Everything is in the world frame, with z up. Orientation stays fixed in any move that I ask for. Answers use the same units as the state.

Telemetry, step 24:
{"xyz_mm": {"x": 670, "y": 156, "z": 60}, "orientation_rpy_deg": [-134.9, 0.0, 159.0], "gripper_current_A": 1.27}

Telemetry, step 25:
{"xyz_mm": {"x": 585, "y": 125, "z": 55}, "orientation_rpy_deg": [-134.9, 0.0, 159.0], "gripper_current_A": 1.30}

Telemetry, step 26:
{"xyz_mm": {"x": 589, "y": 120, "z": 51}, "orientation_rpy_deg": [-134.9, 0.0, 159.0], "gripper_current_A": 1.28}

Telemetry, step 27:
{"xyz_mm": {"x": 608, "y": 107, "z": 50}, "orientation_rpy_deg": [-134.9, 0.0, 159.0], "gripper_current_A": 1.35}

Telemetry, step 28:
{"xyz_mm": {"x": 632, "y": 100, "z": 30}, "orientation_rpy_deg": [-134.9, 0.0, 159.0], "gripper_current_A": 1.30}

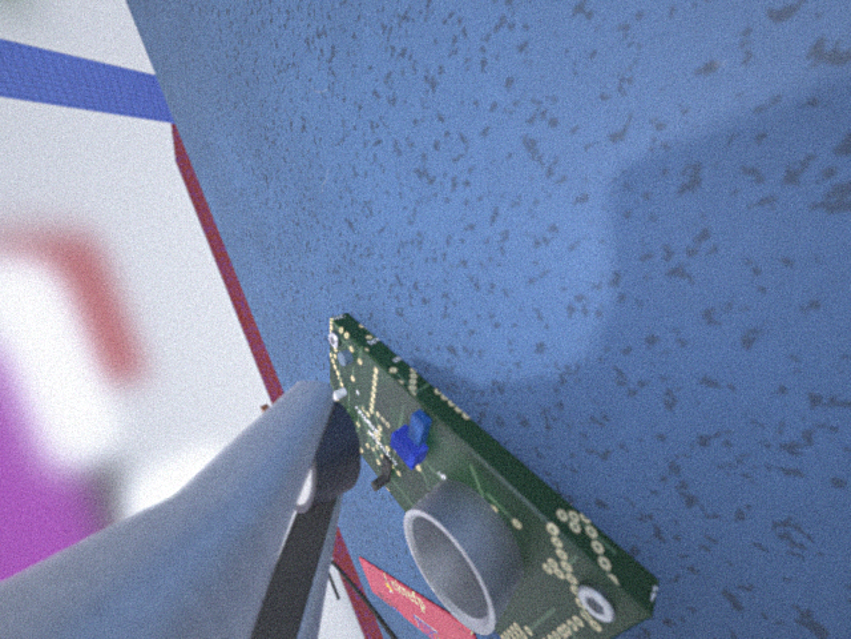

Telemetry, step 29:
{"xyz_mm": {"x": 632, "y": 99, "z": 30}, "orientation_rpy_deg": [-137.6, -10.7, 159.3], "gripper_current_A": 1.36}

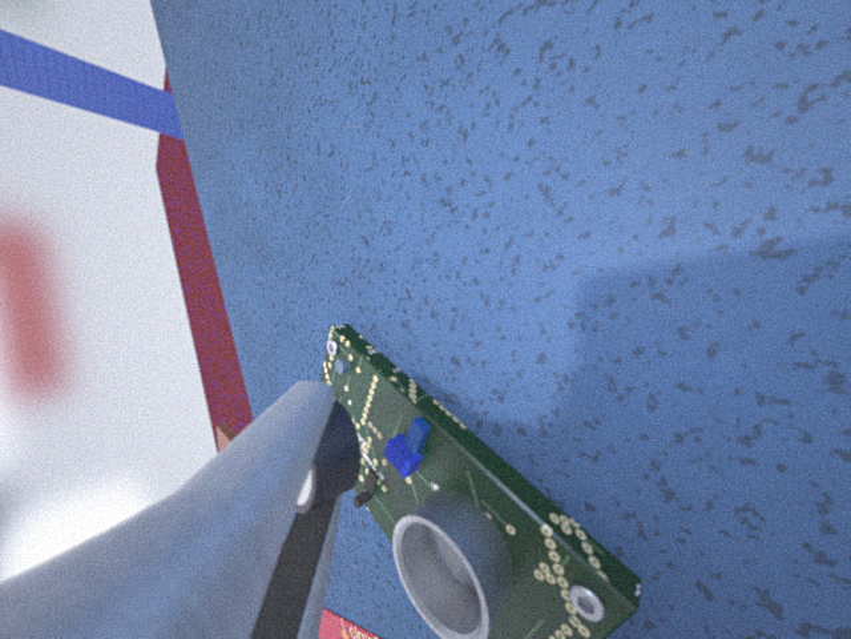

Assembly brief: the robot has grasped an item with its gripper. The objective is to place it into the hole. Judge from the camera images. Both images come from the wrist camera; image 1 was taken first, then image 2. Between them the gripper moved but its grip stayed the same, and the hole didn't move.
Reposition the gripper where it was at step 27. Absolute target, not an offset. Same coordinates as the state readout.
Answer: {"x": 608, "y": 107, "z": 50}

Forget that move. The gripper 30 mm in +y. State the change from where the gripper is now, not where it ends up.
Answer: {"x": 0, "y": 30, "z": 0}
